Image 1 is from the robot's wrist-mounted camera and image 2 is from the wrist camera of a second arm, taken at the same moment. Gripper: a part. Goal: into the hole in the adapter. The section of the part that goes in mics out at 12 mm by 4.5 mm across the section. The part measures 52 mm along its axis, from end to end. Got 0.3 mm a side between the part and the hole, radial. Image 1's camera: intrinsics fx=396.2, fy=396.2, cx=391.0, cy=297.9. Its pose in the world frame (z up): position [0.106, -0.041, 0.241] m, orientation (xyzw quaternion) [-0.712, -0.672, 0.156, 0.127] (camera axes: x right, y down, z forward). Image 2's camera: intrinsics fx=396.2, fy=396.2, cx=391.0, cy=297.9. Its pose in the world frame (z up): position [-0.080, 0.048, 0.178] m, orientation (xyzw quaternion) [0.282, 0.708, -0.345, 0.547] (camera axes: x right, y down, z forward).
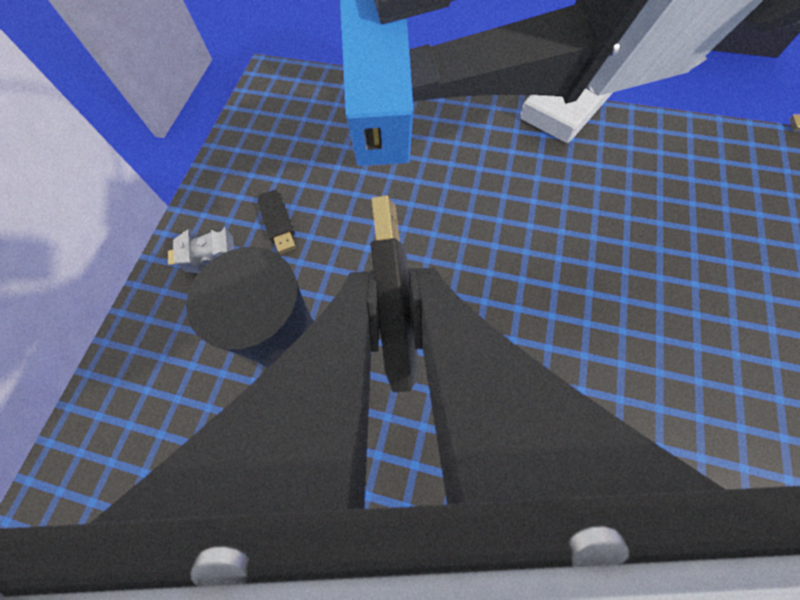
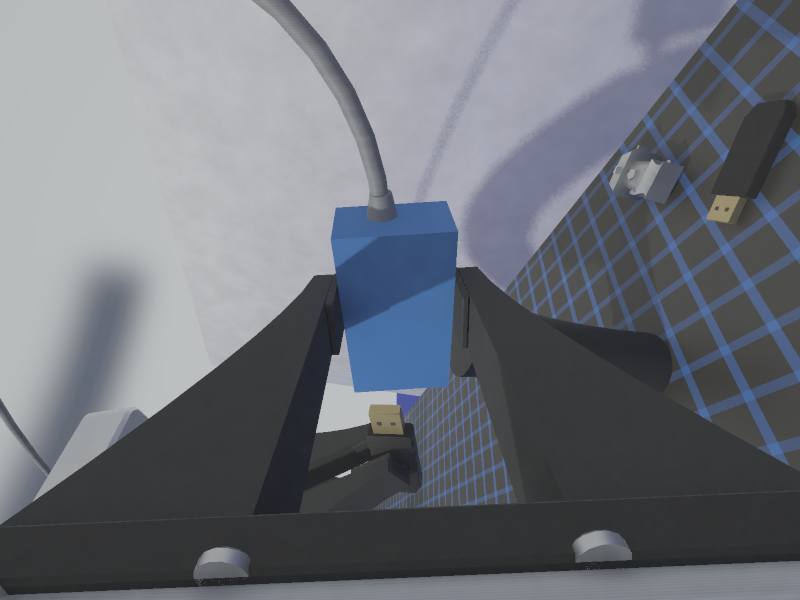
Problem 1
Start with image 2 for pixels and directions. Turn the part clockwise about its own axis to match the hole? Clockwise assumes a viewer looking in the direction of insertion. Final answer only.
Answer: yes

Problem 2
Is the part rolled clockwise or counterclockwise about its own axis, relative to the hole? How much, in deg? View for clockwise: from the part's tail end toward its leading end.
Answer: 10.5 degrees counterclockwise

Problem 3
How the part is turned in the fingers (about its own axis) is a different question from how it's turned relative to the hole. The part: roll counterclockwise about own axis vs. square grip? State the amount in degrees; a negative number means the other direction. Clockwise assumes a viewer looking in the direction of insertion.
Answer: 10.4

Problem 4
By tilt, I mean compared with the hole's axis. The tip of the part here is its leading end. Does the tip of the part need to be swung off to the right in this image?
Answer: Yes.

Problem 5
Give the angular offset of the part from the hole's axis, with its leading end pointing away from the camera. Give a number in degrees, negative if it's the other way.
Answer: 3.1

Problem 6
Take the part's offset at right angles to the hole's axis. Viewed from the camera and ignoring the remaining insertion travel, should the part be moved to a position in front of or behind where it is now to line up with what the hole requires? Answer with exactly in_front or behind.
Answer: behind

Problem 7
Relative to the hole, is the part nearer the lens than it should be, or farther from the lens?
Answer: Nearer
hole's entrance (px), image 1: [373, 139]
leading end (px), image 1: [384, 201]
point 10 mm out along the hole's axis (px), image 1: [375, 171]
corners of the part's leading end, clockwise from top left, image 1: [371, 197], [387, 194], [395, 205], [380, 207]
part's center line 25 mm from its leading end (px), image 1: [394, 289]
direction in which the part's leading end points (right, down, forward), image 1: [-0.11, -0.99, 0.02]
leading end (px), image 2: [384, 409]
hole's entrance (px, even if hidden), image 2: [391, 365]
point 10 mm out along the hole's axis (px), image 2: [393, 384]
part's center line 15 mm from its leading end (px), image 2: [390, 434]
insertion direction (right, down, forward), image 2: [-0.05, -0.80, -0.60]
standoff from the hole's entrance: 20.6 mm
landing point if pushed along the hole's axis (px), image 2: [381, 370]
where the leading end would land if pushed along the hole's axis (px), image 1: [379, 132]

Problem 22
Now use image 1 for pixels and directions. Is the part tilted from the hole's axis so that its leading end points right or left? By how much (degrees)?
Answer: 3.0 degrees left
